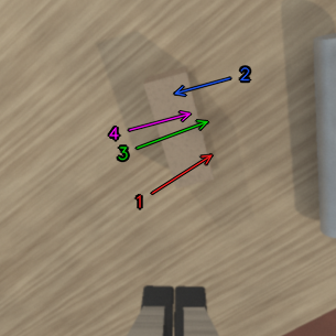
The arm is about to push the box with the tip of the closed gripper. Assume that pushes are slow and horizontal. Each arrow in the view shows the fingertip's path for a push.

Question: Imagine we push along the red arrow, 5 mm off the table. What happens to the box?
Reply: It slides, and turns counterclockwise by about 35° (seen from above).
